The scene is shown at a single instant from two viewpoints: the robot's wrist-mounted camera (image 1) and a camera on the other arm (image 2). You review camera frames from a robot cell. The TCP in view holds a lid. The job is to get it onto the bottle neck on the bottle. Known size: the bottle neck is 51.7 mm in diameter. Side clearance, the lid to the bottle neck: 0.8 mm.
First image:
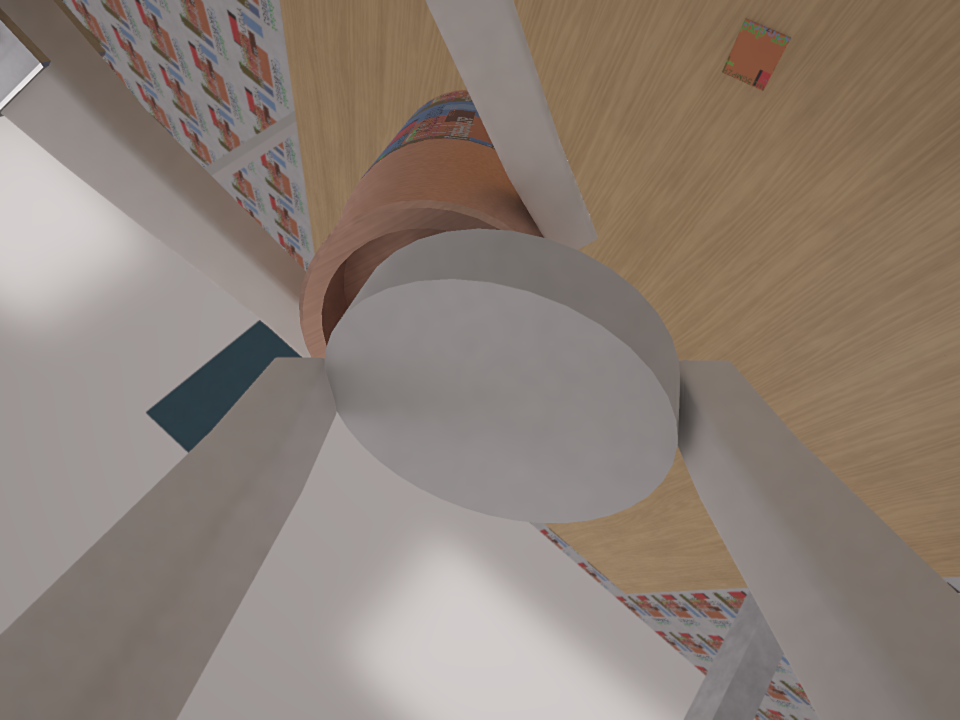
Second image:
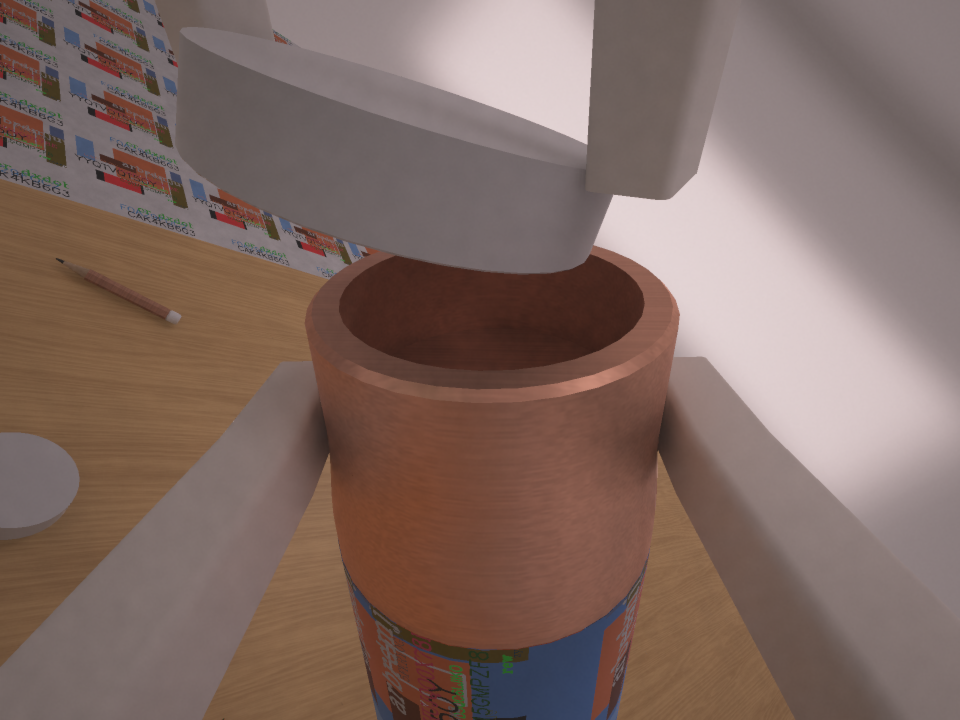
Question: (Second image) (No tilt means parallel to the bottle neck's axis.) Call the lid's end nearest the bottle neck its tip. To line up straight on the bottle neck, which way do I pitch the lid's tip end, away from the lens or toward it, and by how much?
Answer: Away from the lens, 2°
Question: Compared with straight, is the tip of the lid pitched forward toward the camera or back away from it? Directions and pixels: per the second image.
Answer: The tip is pitched forward toward the camera.
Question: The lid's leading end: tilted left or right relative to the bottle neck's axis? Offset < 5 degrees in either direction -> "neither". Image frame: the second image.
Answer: Left
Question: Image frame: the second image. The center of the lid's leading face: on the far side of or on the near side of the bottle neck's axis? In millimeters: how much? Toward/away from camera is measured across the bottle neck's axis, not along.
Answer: Far side, 9 mm
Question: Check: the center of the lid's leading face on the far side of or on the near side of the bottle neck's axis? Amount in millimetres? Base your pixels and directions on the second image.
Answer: Far side, 9 mm
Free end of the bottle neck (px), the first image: [430, 333]
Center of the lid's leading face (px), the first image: [507, 370]
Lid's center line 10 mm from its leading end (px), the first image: [493, 413]
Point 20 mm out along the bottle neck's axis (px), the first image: [416, 394]
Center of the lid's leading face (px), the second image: [400, 188]
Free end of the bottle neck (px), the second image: [490, 290]
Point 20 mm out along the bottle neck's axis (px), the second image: [488, 142]
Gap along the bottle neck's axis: 13 mm
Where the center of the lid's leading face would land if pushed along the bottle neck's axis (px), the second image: [408, 270]
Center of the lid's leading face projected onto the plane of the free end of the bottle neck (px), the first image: [508, 334]
